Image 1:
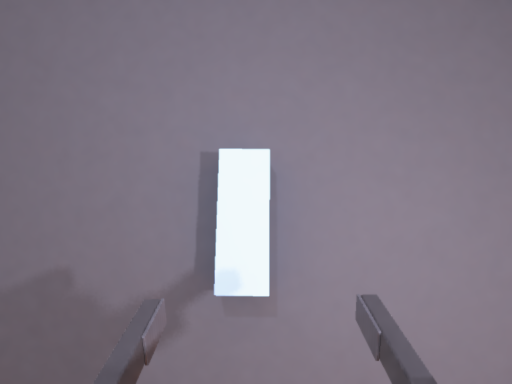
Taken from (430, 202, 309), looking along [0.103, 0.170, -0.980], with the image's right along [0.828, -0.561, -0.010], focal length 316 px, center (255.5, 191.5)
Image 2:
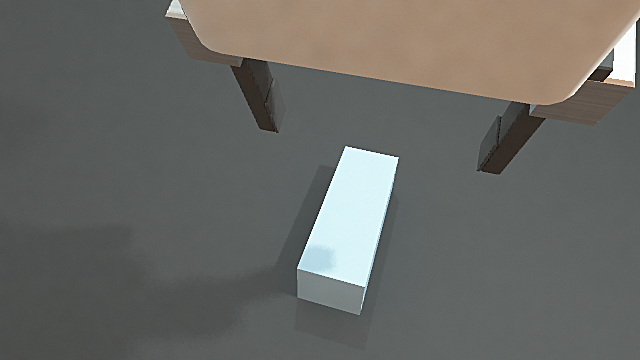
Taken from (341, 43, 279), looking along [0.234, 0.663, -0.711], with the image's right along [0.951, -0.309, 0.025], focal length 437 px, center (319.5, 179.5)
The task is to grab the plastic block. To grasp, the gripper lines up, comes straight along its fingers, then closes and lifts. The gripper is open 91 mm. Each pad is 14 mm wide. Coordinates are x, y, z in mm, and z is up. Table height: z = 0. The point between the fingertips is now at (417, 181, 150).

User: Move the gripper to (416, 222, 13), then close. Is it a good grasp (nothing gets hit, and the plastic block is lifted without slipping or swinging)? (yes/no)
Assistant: yes

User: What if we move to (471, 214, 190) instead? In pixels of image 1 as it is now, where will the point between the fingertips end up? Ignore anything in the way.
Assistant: (327, 171)

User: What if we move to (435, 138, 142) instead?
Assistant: (341, 360)
